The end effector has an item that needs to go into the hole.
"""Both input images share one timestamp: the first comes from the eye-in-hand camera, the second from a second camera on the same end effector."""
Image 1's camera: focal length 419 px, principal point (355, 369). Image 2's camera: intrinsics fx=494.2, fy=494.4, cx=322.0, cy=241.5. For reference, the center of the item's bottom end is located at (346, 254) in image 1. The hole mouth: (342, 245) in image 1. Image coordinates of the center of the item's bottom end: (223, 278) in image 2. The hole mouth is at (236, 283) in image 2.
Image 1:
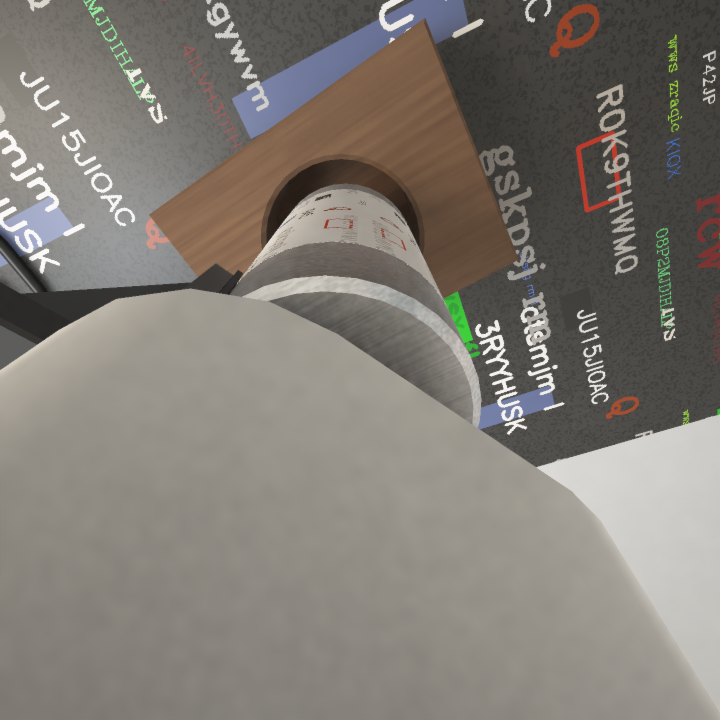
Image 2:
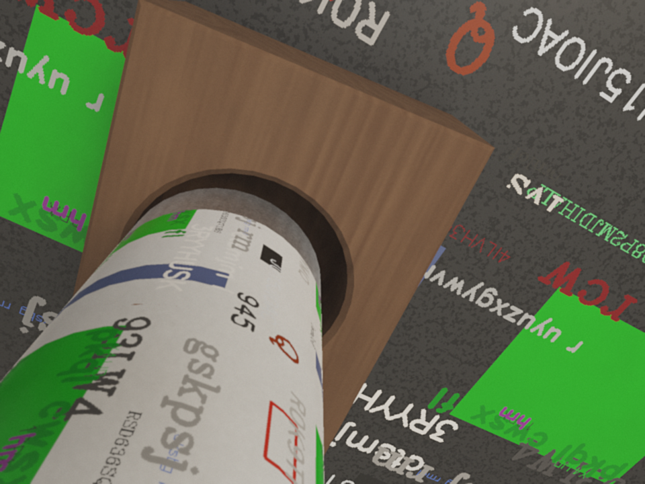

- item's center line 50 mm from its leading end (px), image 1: (342, 293)
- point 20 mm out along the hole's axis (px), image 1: (341, 257)
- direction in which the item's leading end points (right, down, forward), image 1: [0.01, -0.51, 0.86]
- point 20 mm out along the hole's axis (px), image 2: (225, 319)
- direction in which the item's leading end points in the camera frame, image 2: [-0.01, -0.42, 0.91]
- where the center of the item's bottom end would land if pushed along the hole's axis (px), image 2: (223, 277)
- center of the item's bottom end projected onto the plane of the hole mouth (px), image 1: (346, 254)
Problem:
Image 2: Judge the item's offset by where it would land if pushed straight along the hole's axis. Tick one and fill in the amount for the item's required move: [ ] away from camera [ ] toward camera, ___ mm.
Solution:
Away from camera, 0.7 mm
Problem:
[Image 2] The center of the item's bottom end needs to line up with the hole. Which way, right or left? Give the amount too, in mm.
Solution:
right, 4.2 mm
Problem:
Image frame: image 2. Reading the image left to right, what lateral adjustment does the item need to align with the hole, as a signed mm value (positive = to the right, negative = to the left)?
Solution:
+4.2 mm
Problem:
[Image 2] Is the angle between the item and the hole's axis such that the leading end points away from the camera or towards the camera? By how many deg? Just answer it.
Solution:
0°
